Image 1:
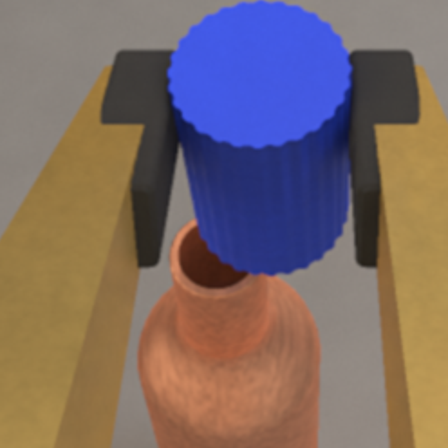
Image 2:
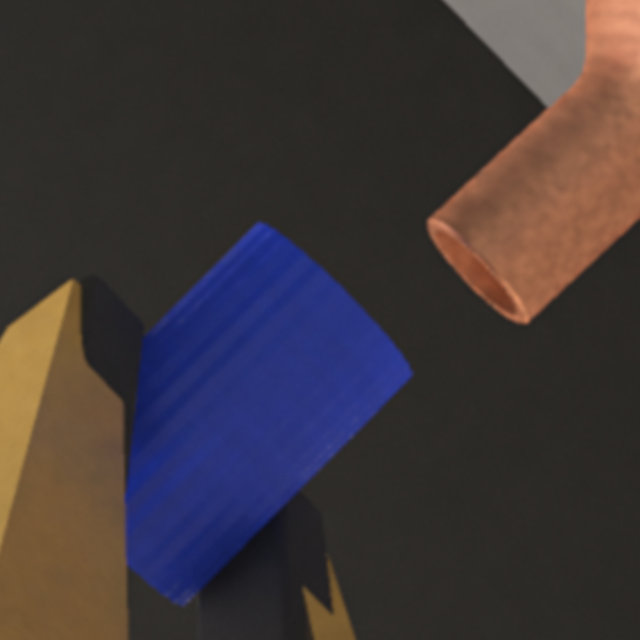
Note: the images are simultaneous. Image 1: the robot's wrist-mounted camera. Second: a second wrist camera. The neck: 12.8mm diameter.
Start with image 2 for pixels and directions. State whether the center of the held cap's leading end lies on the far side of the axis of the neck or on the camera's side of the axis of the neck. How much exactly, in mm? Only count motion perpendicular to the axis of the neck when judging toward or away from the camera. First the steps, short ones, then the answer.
Image 2: leading end at (333, 299), neck at (475, 272)
Image 1: leading end at (272, 205), neck at (217, 253)
Let g be the gap along the axis, d the offset away from image 2's camera, and s the offset downward in image 2
s ≈ -6.9 mm
In image 2 it looks 10.6 mm out along the axis: 0.98 g + 0.19 d + 0.01 s = 10.6
In image 1 it looks 4.8 mm out along the axis: 0.49 g + 0.83 d - 0.25 s = 4.8
Solving: g = 11.5 mm, d = -3.1 mm
So: 3.1 mm to the camera's side

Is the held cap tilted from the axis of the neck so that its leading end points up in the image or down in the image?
up

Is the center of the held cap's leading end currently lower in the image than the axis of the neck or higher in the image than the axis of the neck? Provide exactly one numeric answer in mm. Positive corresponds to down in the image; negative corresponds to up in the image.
-6.9

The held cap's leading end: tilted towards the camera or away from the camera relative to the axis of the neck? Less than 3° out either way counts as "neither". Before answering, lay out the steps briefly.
If it were straight, the held cap would be seen about 84° from end-on
It's seen about 83° from end-on
Its tail end leans 84 - 83 = 1° towards the camera, so its leading end points away from the camera
So: neither
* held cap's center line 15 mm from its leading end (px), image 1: (265, 139)
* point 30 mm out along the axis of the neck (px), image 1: (201, 118)
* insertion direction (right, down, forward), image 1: [0.00, 0.66, 0.75]
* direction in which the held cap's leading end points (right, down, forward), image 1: [0.02, 0.64, 0.77]
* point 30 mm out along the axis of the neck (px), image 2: (233, 498)
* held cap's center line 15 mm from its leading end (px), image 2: (214, 419)
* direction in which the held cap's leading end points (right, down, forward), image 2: [0.71, -0.71, 0.04]
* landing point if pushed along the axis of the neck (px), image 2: (427, 213)
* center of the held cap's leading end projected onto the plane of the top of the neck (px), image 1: (273, 251)
